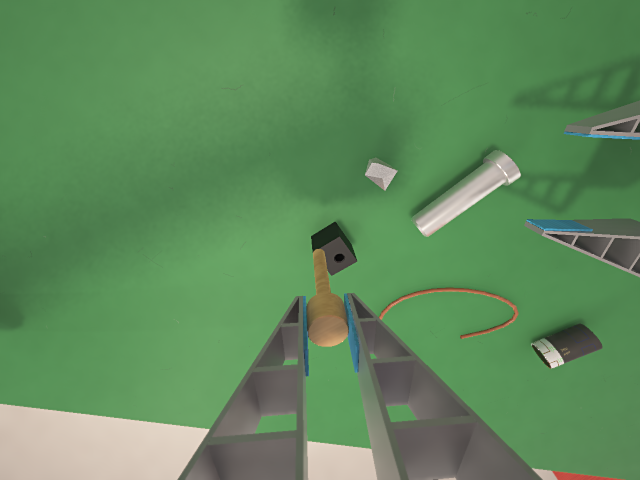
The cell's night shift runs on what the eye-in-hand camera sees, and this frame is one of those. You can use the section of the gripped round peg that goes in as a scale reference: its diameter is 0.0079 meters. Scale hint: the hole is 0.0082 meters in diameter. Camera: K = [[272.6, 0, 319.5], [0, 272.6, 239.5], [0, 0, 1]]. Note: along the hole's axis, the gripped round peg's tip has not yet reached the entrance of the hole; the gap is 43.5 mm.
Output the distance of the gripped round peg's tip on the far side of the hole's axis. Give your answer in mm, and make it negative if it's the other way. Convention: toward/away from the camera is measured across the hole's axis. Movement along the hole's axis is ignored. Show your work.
Leading end at (318, 253), hole at (339, 258)
Gap along the axis ≈ 43.5 mm
Pushed straight in, it lands at (314, 224)
Its miss has a component of 38.2 px to the near side
Scale that way ≈ 1.02 px/mm
Offset = 38.2 / 1.02 = 37.5 mm
Answer: -37.5

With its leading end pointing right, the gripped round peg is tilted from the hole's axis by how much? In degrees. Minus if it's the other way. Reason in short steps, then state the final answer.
Leading end at (318, 253)
50 mm back along its center line: (324, 302)
If it were straight, that would be at (325, 307)
The difference has a component of 0.0 px left
At about 1.97 px/mm, that's 0.0 / 1.97 = 0.0 mm
Its rear end leans asin(0.0 / 50) = 0° that way
Answer: 0

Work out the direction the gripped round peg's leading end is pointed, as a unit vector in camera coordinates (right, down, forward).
[-0.06, -0.45, 0.89]

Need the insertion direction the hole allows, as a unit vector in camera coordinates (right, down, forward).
[-0.08, -0.50, 0.86]

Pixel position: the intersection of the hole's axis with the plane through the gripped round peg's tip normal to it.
(347, 291)
